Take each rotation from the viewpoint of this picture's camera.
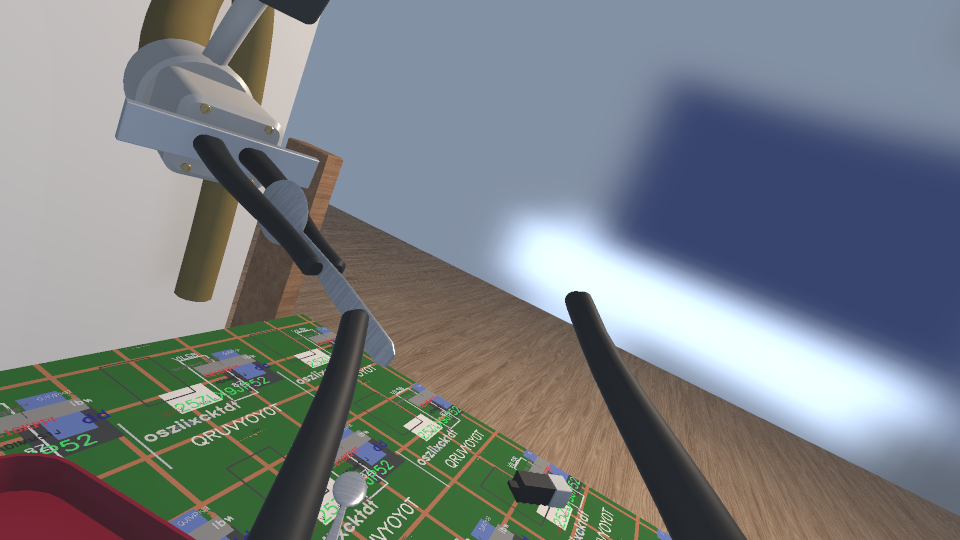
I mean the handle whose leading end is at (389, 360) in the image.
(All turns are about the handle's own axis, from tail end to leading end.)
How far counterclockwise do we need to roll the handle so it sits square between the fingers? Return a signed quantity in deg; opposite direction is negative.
+15.3
